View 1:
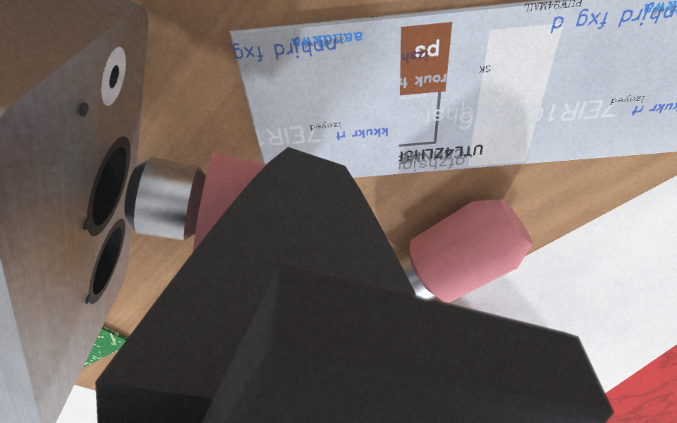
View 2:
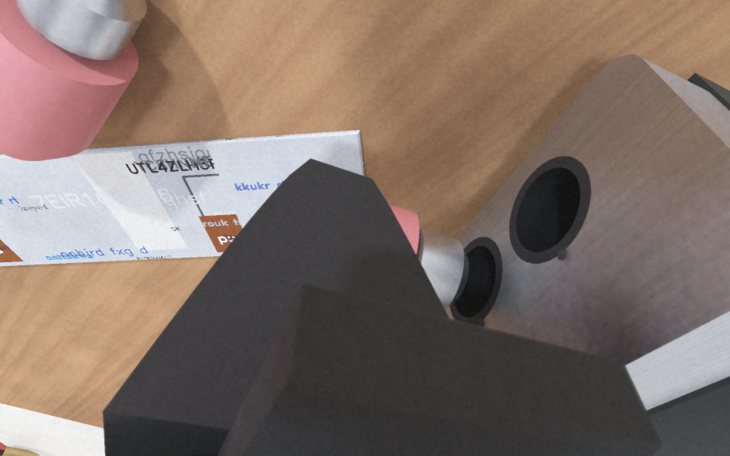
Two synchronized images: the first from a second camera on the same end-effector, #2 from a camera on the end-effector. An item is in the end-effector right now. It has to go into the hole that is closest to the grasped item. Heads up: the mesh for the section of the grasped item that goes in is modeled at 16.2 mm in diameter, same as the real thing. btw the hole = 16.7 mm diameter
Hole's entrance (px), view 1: (110, 186)
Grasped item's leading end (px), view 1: (133, 192)
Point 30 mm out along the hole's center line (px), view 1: (255, 225)
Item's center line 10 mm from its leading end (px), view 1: (184, 201)
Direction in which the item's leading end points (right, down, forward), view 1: [-0.95, -0.18, -0.26]
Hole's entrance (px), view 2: (473, 281)
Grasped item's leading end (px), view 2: (456, 277)
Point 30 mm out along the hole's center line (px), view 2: (350, 246)
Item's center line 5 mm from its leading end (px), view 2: (436, 271)
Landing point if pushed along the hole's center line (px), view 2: (473, 281)
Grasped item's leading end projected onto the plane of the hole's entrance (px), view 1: (110, 186)
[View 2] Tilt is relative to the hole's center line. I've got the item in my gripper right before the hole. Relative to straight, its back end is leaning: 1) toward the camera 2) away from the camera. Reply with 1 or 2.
2
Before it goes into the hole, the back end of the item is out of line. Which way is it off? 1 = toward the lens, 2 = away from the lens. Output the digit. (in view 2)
2
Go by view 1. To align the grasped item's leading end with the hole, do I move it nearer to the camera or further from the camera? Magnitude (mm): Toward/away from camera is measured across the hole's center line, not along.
0.1 mm further
